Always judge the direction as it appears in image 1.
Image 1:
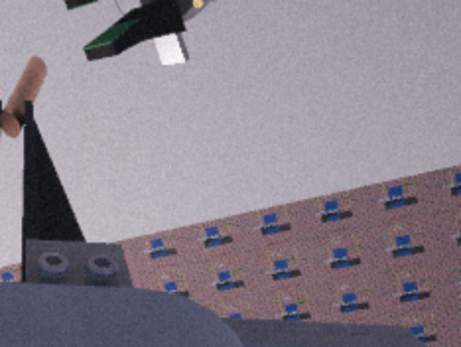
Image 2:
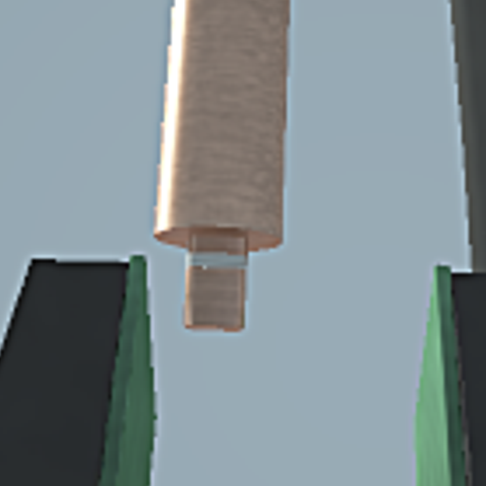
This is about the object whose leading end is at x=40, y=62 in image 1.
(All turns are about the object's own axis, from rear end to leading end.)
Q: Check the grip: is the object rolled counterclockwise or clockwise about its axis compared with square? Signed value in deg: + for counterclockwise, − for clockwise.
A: 28
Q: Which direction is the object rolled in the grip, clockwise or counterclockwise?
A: counterclockwise
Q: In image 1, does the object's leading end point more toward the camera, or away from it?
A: away
